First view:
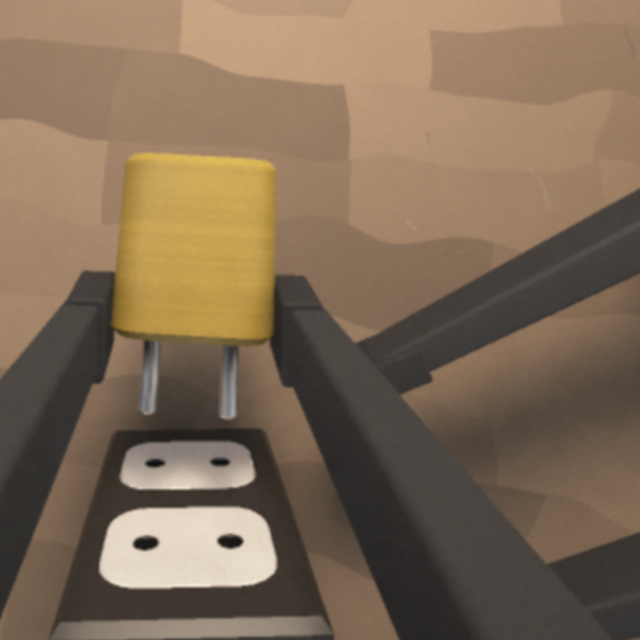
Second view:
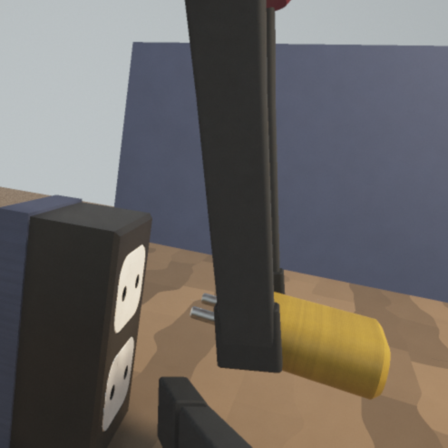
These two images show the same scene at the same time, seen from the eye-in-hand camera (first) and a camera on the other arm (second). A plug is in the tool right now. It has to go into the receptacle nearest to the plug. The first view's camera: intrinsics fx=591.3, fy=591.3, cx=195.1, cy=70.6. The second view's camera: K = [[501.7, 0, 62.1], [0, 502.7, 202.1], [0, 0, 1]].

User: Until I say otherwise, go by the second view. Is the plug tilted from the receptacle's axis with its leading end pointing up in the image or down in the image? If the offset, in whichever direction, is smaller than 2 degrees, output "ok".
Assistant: up
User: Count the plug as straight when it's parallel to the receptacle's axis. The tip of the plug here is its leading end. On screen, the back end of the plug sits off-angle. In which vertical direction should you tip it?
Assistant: Up
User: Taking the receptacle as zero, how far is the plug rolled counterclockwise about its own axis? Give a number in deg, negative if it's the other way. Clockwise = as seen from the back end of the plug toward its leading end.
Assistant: 0
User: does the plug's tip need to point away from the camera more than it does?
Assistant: no
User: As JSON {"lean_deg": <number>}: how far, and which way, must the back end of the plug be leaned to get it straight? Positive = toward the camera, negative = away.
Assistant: {"lean_deg": -3}
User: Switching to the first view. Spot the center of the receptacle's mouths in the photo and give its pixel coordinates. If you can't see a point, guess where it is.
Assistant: (188,542)
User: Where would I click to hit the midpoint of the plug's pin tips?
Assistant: (187,414)
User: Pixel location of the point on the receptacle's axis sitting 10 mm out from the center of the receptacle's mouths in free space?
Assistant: (187,492)
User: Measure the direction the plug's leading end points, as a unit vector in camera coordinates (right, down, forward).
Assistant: [-0.06, 0.96, -0.26]
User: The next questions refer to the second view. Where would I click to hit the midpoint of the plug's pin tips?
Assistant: (197,304)
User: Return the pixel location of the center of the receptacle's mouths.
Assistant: (131,287)
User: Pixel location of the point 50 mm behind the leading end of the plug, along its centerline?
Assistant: (345,348)
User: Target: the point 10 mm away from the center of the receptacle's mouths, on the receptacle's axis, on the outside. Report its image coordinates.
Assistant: (155,292)
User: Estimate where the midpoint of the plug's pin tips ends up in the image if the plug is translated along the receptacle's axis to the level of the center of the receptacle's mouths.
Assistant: (130,289)
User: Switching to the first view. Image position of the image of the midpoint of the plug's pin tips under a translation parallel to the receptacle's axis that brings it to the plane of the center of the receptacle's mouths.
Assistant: (188,539)
